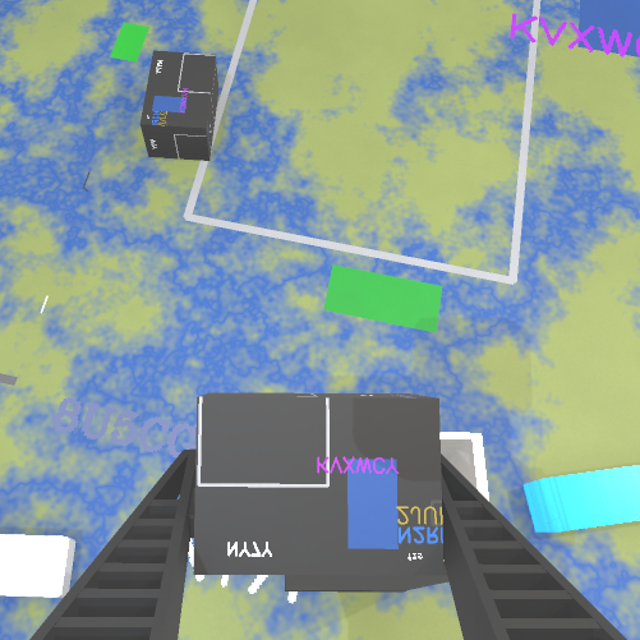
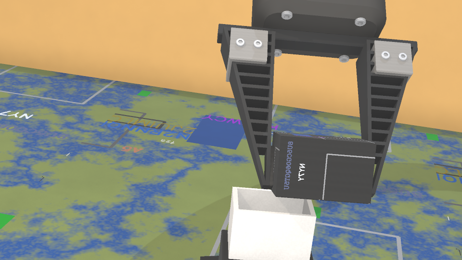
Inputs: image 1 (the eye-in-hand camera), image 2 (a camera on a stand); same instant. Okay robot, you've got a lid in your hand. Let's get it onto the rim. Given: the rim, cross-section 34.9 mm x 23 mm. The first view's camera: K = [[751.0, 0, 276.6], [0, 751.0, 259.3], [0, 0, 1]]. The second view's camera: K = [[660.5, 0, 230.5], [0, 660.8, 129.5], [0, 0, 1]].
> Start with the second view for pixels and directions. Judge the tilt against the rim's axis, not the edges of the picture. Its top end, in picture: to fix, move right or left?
right
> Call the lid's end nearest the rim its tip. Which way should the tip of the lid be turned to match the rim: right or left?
Left
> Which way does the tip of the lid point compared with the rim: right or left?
Right
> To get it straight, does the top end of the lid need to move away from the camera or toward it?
Toward
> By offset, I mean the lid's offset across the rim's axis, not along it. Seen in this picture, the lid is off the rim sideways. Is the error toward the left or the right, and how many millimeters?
Toward the right, 18.4 mm
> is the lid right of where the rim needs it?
yes
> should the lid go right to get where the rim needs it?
no
